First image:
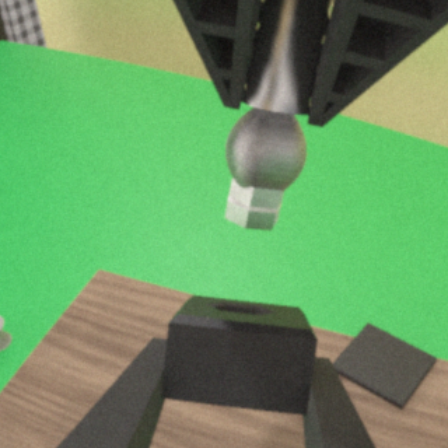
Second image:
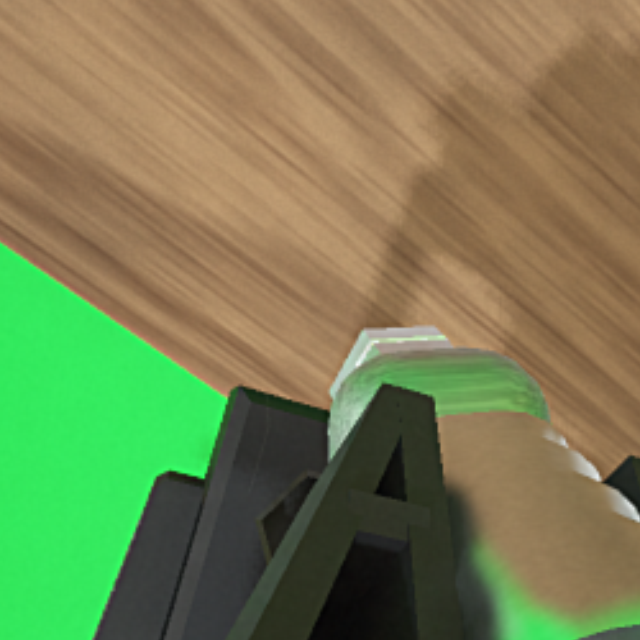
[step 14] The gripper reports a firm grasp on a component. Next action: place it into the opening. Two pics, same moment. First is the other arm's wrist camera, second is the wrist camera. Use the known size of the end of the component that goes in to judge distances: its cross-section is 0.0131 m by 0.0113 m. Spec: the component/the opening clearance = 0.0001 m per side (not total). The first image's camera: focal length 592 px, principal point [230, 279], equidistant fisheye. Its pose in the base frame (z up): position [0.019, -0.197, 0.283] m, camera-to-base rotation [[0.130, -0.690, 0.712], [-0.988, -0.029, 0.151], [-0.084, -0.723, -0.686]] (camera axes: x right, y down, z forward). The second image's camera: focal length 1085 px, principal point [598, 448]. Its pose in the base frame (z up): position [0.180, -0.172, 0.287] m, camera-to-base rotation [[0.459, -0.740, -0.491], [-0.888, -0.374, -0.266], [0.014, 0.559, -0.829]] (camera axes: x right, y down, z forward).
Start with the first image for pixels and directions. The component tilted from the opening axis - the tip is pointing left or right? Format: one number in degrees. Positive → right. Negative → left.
-5

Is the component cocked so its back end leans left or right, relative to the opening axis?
right

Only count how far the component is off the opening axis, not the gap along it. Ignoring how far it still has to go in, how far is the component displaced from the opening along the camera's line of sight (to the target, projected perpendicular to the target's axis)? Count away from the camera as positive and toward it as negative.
+16 mm

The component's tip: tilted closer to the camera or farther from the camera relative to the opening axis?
farther

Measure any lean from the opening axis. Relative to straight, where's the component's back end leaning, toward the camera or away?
It's leaning toward the camera.

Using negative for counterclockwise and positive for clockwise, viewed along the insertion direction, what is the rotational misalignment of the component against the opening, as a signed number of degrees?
-21°

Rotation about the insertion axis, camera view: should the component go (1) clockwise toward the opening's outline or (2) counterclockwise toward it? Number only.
1
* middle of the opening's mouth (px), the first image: [241, 308]
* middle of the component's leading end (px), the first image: [251, 220]
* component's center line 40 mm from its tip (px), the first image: [287, 49]
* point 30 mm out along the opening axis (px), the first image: [257, 163]
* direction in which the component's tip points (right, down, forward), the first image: [-0.18, 0.89, 0.42]
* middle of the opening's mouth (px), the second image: [323, 535]
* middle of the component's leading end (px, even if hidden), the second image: [398, 384]
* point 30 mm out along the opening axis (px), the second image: [377, 567]
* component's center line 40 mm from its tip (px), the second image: [530, 570]
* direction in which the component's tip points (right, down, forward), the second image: [-0.36, -0.34, 0.87]
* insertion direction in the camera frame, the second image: [-0.38, -0.01, 0.92]
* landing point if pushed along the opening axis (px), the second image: [363, 391]
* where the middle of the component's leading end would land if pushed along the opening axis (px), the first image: [242, 297]

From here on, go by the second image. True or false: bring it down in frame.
True
